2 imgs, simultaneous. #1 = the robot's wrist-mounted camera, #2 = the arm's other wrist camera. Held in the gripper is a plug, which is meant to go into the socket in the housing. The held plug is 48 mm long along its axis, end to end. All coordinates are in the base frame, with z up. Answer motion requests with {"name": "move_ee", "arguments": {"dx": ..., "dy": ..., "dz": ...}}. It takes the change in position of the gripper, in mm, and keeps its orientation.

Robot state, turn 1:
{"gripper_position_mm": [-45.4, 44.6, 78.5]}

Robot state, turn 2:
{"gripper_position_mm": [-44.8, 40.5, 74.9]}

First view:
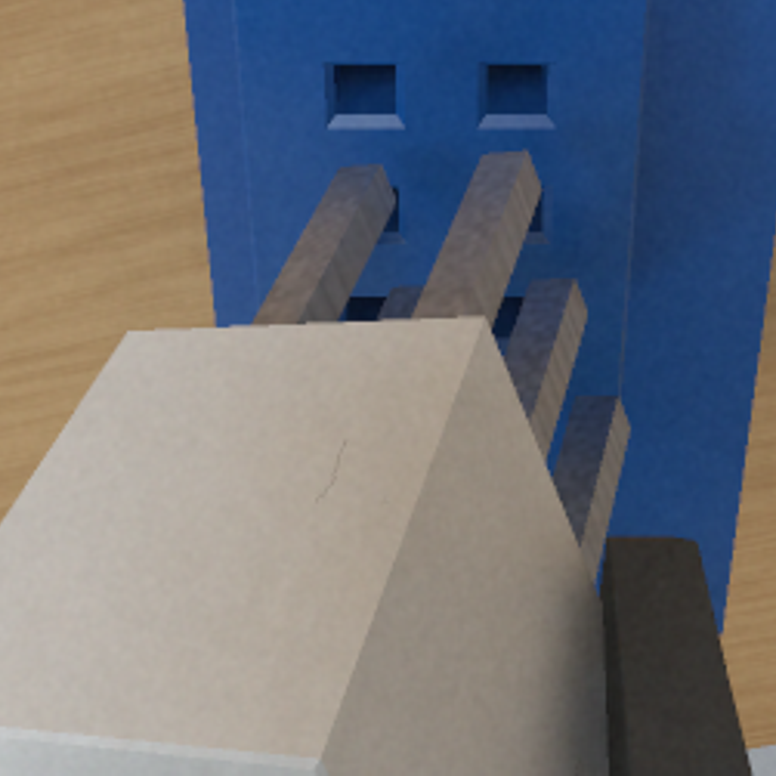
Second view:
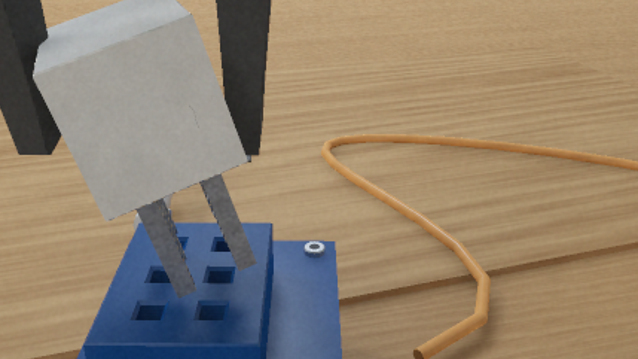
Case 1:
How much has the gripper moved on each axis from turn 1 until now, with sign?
[0.6, -4.1, -3.6]
